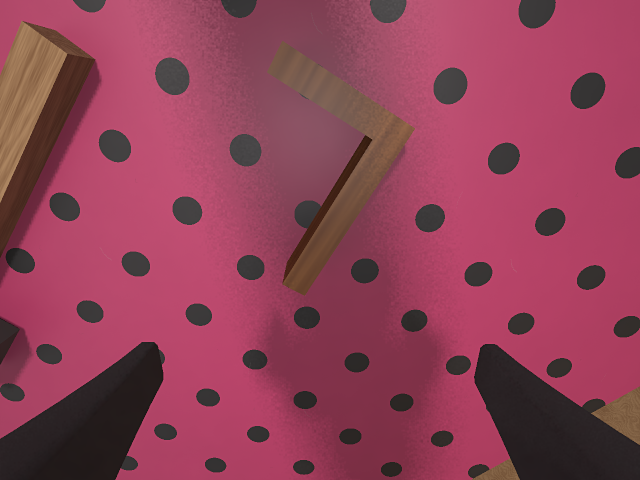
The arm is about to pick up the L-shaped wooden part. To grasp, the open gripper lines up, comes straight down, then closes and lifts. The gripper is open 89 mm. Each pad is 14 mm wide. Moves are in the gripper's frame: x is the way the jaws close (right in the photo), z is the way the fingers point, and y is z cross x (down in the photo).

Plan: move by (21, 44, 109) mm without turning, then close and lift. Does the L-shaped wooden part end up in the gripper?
No

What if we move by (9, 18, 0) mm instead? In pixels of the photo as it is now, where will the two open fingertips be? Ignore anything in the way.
(201, 409) and (498, 411)

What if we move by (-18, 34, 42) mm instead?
(173, 356) and (380, 358)
